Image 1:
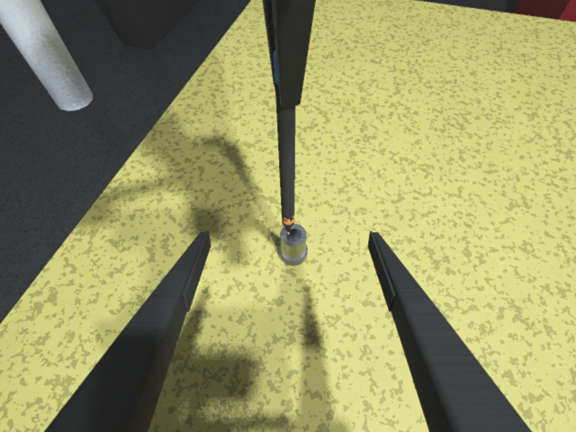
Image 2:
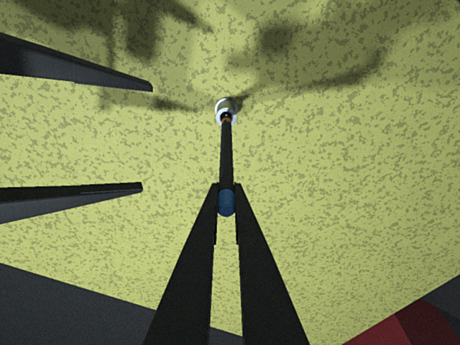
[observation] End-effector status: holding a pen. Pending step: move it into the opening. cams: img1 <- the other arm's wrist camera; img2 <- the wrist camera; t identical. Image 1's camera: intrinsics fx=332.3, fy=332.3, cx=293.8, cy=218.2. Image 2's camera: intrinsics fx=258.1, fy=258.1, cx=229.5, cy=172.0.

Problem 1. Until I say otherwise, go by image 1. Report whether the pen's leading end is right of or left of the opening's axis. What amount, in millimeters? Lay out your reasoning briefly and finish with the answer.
Leading end at (288, 233), opening at (293, 234)
Gap along the axis ≈ 2.3 mm
Pushed straight in, it lands at (288, 235)
Its miss has a component of 4.9 px left
Scale that way ≈ 1.3 px/mm
Offset = 4.9 / 1.3 = 3.8 mm
=> 3.8 mm left
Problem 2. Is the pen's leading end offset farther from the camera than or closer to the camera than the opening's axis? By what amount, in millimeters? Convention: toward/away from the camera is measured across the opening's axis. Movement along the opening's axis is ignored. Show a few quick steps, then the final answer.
Image 1: leading end at (288, 233), opening at (293, 234)
Image 2: leading end at (226, 115), opening at (226, 117)
Let g be the gap along the axis, d the offset away from image 1's camera, and s the offset to the right in image 1
s ≈ -3.8 mm
In image 1 it looks 0.5 mm out along the axis: 0.51 g + 0.86 d + 0.01 s = 0.5
In image 2 it looks 0.1 mm across the axis (right is positive): 0.97 d - 0.24 s = 0.1
Solving: g = 2.5 mm, d = -0.8 mm
=> 0.8 mm closer
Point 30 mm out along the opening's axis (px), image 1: (293, 212)
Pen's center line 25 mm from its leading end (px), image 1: (288, 215)
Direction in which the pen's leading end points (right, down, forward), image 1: [0.00, 0.55, 0.83]
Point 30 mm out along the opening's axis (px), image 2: (226, 129)
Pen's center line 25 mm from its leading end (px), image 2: (226, 124)
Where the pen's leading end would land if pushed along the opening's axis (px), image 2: (226, 114)
